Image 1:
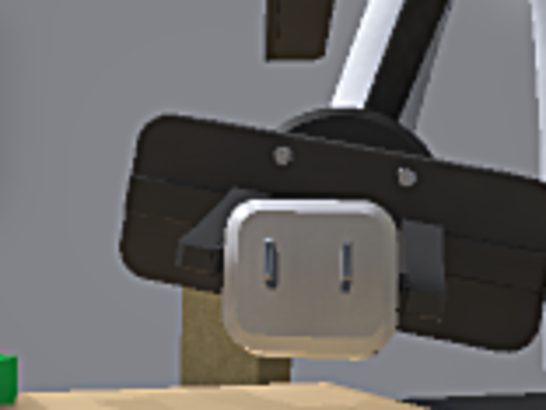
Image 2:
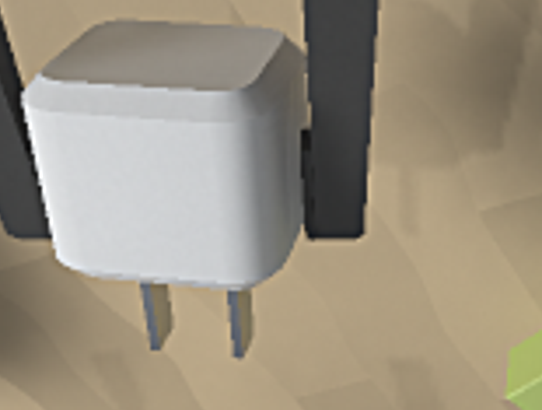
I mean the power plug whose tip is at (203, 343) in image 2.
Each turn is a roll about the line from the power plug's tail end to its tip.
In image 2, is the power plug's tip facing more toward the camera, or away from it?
away
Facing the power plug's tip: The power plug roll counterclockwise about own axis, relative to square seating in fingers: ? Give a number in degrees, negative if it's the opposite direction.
10
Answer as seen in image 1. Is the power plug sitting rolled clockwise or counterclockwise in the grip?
counterclockwise
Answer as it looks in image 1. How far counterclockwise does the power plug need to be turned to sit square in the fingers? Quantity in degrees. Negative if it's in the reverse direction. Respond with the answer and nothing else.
-10
